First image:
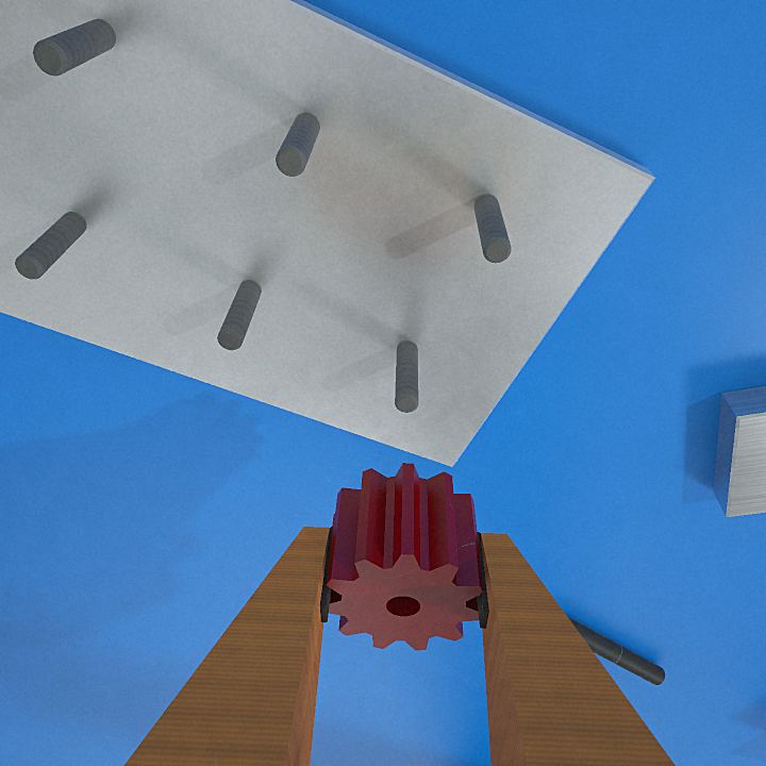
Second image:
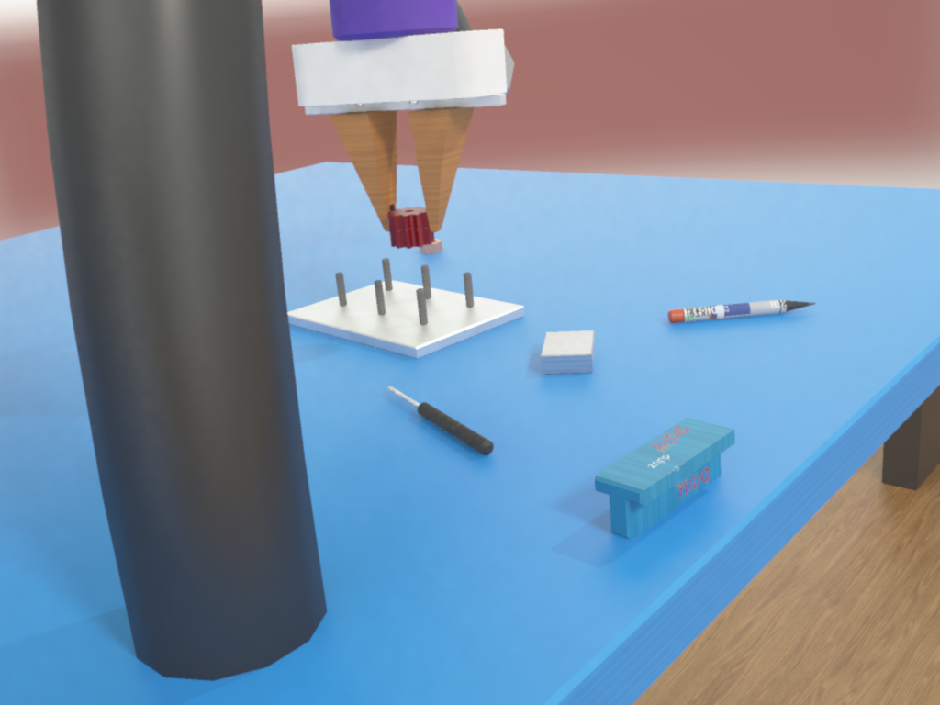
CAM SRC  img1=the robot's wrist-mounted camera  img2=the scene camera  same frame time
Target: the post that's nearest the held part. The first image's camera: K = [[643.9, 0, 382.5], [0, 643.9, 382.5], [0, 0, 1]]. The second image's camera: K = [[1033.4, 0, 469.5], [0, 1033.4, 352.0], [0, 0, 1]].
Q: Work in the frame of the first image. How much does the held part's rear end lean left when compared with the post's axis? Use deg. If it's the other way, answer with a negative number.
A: 0.0
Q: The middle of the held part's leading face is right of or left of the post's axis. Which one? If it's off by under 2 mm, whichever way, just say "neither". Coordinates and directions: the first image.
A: neither
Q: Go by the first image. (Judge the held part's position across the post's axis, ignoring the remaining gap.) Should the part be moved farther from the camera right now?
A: No
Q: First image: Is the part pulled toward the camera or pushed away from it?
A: pushed
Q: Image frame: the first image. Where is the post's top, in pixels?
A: [406, 405]
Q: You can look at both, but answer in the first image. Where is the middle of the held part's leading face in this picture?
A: [404, 514]
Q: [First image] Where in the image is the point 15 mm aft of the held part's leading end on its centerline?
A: [403, 583]
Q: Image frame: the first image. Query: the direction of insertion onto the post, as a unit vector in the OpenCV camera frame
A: [0.04, -0.60, 0.80]
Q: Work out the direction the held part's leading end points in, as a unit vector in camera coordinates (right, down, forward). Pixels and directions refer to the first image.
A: [0.04, -0.60, 0.80]
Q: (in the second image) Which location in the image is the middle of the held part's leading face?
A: [412, 243]
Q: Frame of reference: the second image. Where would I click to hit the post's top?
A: [420, 289]
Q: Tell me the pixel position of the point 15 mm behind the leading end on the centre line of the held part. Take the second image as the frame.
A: [410, 218]
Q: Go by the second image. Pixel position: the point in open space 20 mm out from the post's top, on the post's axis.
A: [416, 256]
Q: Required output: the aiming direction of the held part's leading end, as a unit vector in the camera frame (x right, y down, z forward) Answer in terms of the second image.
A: [0.09, 0.94, 0.33]
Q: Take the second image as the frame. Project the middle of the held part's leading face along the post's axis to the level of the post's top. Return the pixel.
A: [418, 290]
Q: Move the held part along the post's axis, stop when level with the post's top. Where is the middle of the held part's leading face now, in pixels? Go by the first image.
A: [405, 413]
